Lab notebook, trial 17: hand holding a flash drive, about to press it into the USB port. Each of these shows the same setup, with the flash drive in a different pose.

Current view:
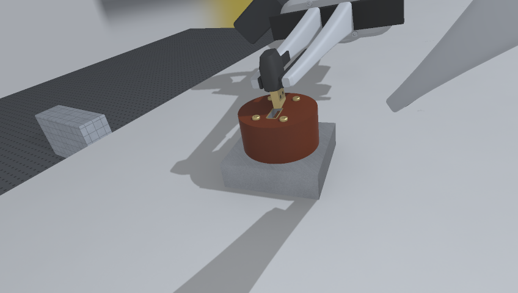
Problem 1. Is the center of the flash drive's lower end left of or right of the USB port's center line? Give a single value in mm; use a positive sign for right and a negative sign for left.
4
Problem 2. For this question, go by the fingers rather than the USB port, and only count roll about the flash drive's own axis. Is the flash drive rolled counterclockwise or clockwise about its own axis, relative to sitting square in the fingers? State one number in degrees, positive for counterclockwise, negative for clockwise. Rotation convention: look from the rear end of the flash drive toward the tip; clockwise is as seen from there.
9
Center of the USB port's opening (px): (274, 113)
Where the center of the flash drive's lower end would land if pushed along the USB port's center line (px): (280, 106)
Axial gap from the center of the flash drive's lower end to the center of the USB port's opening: 2 mm

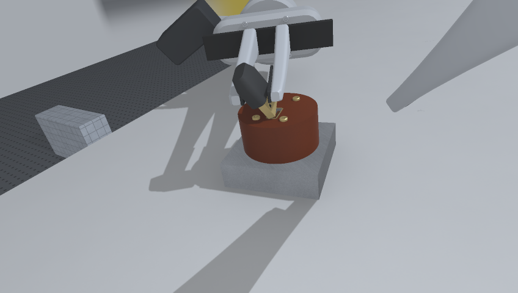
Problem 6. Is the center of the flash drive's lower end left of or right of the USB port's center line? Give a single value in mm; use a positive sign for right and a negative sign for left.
-1
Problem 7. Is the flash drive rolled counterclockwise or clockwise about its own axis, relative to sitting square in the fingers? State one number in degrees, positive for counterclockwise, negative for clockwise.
-6
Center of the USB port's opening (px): (274, 113)
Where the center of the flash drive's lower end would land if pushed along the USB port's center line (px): (273, 114)
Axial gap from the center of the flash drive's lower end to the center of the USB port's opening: 3 mm

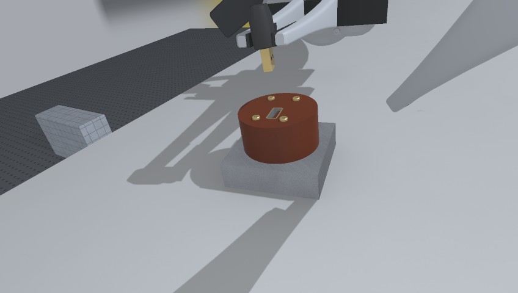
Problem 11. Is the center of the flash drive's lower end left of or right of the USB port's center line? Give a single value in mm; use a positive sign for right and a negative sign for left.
0
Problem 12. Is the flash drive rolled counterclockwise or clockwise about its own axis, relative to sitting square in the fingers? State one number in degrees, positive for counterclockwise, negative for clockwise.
11
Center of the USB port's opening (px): (274, 113)
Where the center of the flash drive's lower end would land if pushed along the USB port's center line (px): (275, 114)
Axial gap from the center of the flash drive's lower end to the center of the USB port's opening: 26 mm

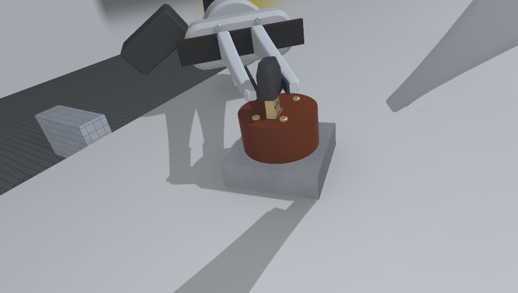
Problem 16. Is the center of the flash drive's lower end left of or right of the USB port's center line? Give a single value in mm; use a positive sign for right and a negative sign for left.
-1
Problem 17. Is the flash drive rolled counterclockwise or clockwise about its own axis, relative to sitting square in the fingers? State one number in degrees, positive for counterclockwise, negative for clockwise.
-29
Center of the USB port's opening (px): (274, 113)
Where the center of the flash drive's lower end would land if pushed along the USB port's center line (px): (273, 114)
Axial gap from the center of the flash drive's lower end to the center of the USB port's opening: 0 mm
